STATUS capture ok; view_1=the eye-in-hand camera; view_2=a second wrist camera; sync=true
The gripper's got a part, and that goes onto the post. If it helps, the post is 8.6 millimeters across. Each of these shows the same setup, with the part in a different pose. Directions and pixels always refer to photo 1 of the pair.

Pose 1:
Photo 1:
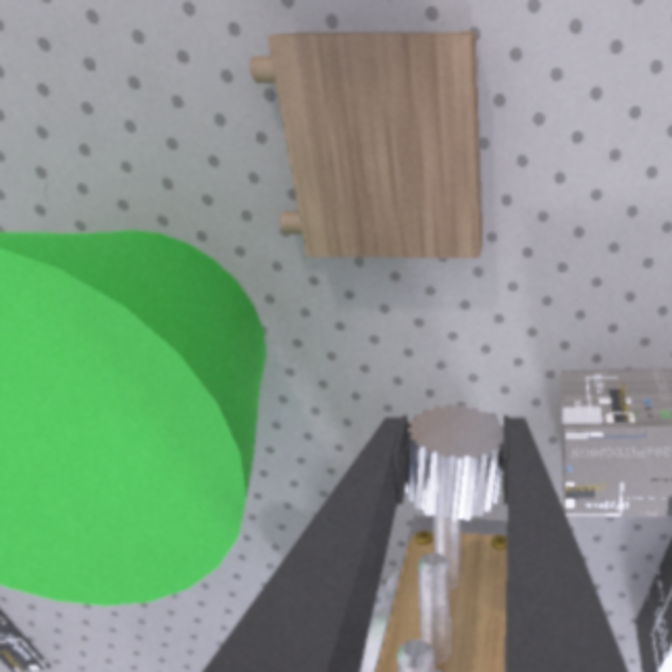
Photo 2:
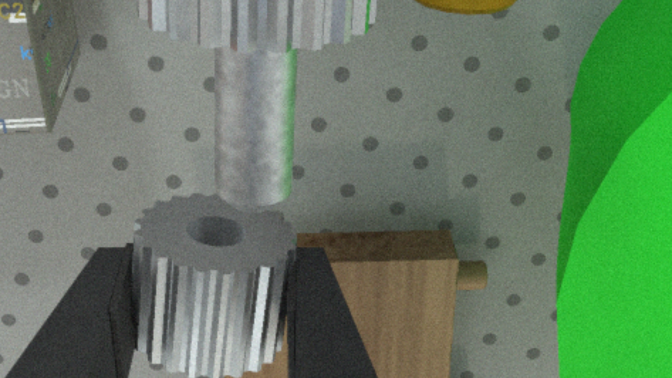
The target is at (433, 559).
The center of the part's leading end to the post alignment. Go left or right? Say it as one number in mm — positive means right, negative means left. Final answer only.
-5.2
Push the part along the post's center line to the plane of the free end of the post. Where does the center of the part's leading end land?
(452, 555)

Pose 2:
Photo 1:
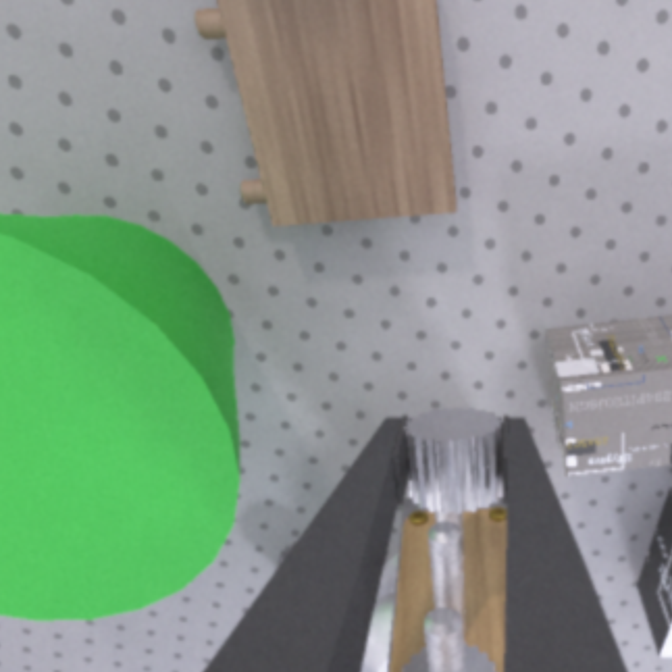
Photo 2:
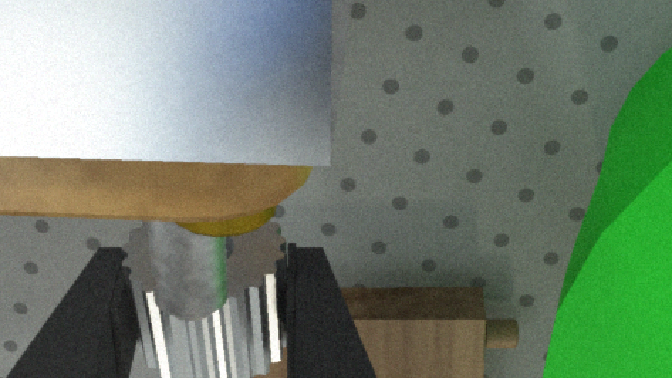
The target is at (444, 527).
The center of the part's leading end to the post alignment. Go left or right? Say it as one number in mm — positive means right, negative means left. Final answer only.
-4.2
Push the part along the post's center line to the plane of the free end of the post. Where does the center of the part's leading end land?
(460, 524)

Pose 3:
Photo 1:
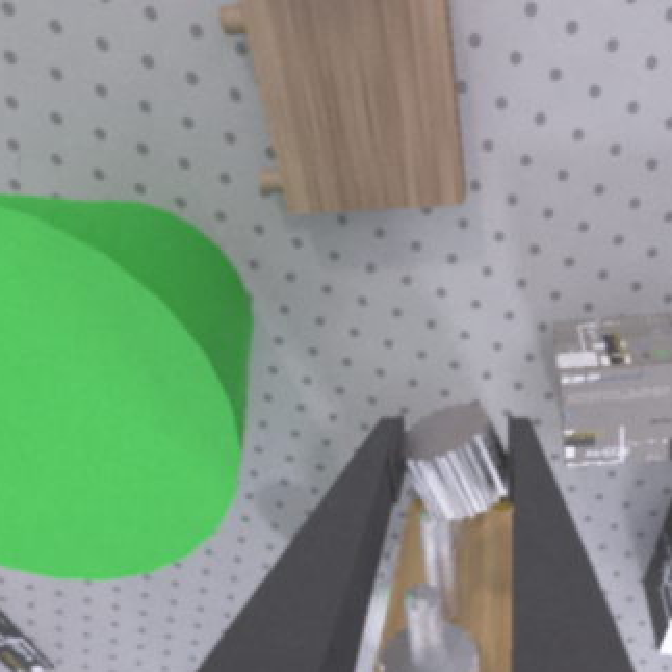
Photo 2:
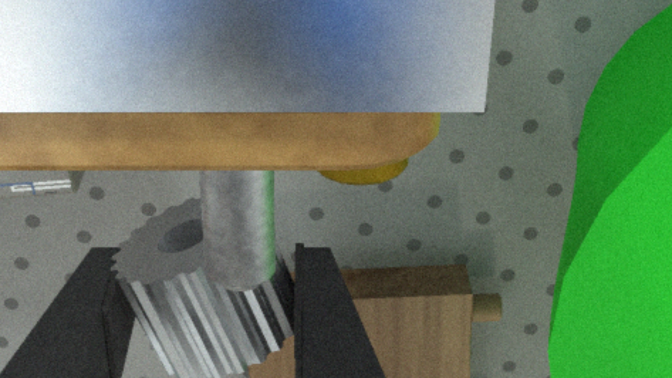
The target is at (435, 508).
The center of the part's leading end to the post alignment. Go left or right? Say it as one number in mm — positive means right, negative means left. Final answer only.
-9.4
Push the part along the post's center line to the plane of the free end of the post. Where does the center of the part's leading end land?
(471, 517)

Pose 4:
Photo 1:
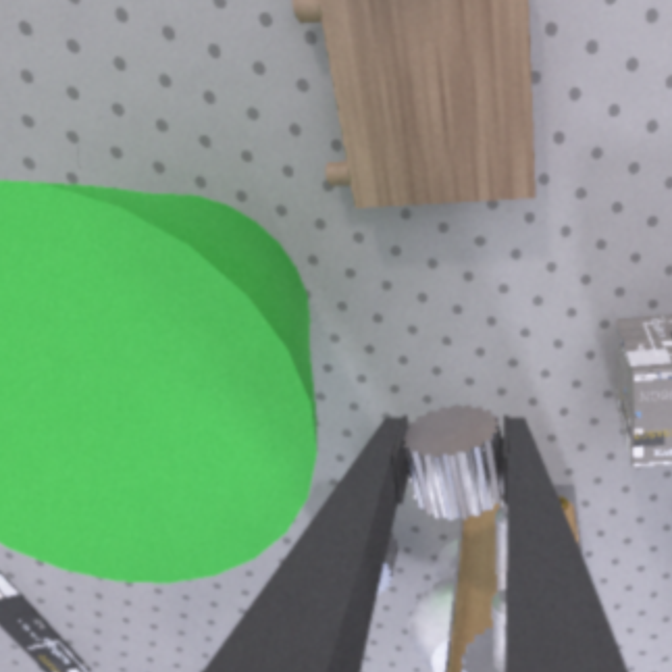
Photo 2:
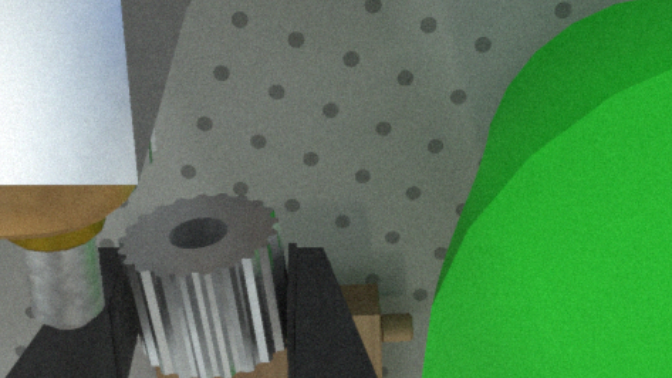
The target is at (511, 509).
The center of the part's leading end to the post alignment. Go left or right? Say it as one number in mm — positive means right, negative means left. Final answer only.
12.5
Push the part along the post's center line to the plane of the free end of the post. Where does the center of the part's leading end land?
(463, 509)

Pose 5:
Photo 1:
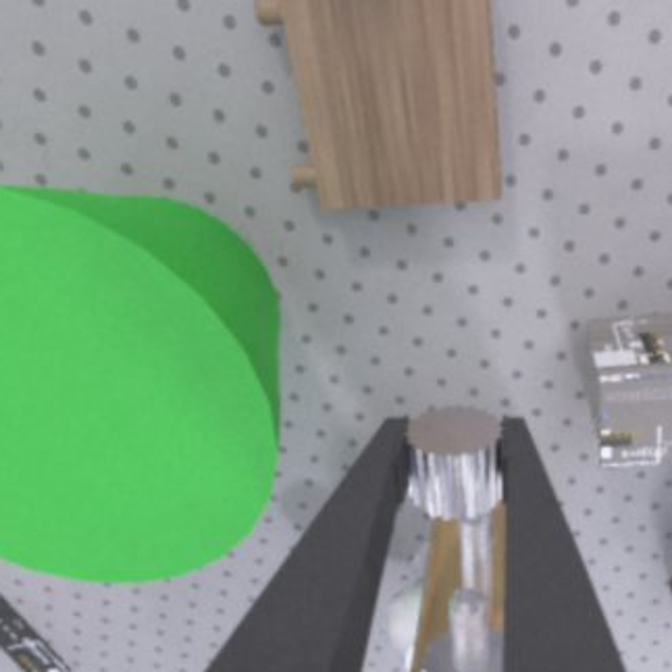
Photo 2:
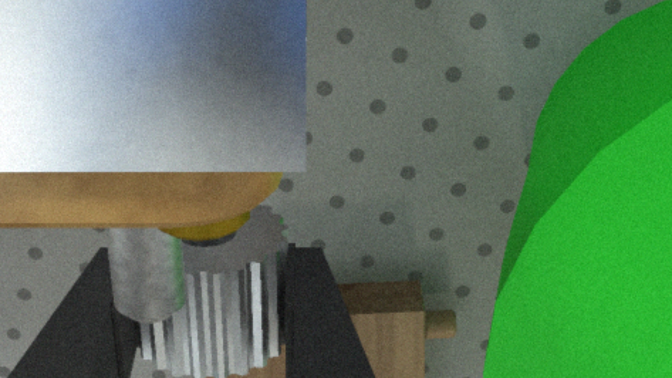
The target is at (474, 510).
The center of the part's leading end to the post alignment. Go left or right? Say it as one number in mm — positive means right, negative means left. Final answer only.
3.9
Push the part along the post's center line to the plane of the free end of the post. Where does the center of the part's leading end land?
(459, 510)
